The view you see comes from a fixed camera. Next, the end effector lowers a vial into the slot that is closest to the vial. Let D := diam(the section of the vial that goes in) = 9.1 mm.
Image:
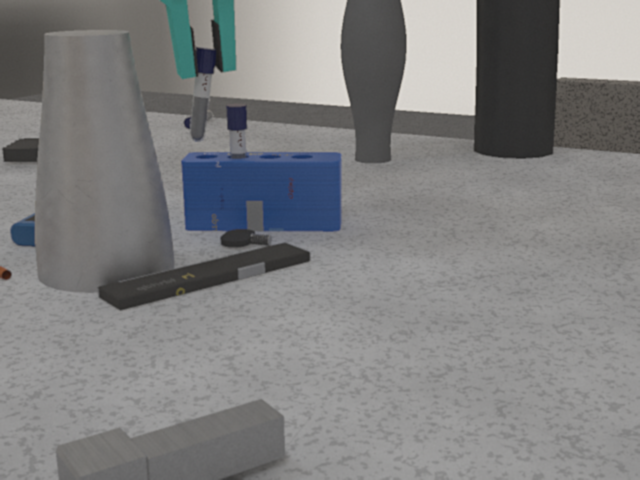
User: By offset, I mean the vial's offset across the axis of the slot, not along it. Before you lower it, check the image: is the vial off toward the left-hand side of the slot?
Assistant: Yes
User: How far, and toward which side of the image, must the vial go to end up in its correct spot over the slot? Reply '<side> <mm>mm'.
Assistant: right 5mm
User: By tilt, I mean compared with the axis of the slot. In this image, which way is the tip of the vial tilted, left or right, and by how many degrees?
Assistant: Left, 9 degrees
